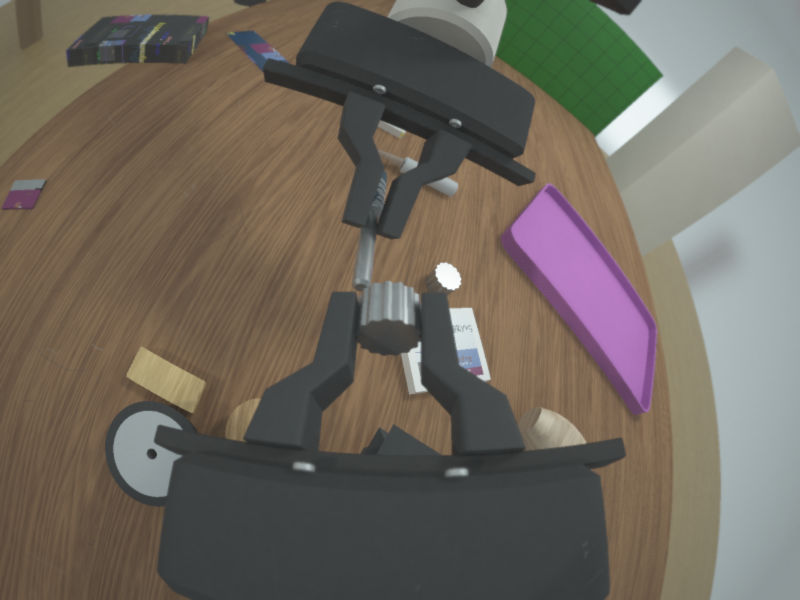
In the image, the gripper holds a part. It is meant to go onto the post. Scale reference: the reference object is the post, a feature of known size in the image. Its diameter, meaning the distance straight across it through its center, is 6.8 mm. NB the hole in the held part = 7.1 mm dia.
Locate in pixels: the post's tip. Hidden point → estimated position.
(360, 287)
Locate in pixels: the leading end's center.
(389, 302)
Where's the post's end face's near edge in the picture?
(361, 283)
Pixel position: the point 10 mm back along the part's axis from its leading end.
(388, 327)
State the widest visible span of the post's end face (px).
13
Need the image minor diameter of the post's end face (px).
8
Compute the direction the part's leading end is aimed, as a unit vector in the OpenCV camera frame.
[0.00, -0.76, 0.64]
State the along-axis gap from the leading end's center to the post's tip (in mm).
7.1
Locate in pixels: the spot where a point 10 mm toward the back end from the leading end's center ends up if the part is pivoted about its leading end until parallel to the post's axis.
(387, 327)
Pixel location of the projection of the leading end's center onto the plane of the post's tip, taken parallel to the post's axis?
(390, 285)
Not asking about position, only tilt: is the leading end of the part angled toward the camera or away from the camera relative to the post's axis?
away
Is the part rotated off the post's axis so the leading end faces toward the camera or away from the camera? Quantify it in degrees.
2 degrees away
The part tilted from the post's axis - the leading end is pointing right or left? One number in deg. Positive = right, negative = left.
-1
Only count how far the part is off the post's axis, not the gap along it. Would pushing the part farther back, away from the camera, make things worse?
No
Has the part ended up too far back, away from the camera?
No
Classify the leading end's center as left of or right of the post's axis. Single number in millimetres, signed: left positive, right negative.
-9.8
